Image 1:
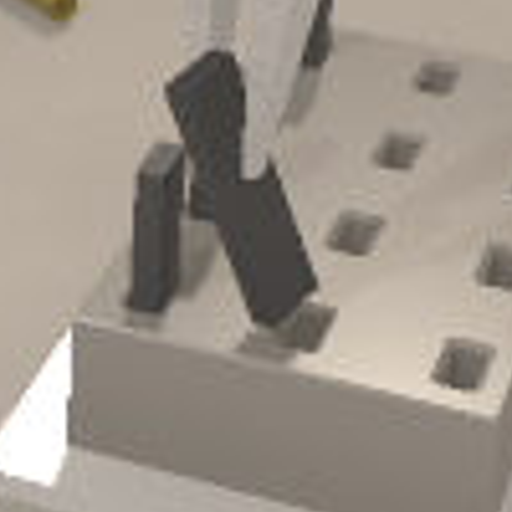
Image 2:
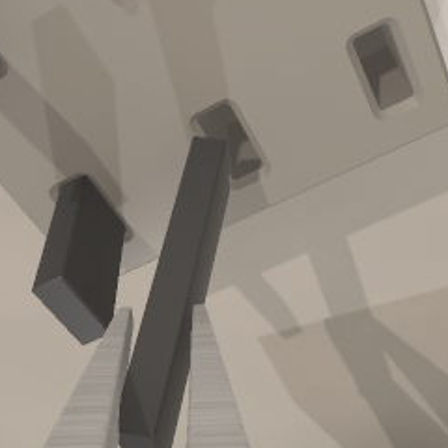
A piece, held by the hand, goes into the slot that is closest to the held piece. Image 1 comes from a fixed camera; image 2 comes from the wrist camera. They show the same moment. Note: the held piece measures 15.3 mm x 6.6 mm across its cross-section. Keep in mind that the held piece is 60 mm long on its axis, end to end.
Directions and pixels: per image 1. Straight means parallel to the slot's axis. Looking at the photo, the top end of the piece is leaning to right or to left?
left
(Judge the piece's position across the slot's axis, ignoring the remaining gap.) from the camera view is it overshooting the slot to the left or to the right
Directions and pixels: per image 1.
to the left
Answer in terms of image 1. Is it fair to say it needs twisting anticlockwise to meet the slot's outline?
Yes
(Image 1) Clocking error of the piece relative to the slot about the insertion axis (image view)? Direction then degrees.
CW 27 deg
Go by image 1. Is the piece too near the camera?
No
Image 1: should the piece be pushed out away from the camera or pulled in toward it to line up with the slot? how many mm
pulled in toward the camera, 1.1 mm
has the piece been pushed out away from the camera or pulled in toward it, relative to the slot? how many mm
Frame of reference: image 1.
pushed out away from the camera, 1.1 mm
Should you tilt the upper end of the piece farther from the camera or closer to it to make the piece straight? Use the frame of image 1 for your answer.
farther
